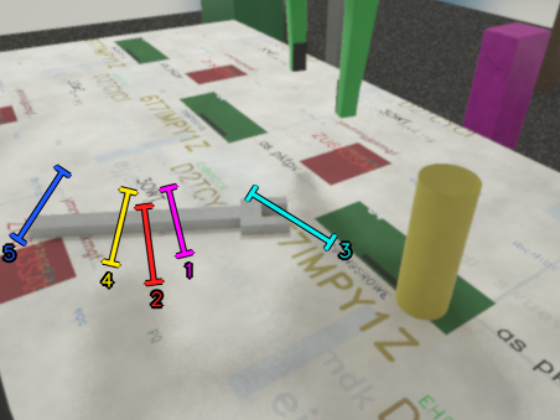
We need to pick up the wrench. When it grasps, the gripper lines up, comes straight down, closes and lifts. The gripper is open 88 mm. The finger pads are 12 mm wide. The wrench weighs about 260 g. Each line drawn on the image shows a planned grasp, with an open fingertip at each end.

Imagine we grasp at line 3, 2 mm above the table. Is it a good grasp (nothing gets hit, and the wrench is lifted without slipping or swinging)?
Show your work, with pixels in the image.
Open fingertips: (251, 193) and (330, 242)
Way in: clear.
The fingers overlap it by 7 mm from their tips.
Width at the pads: 14 mm
Once gripped, the pads press on it about 20° from head-on.
Weight: about 260 g
Center of mass: (174, 219), 78 mm horizontally from the middle of where it's gripped
That's more twist than the pads can resist.
Answer: No
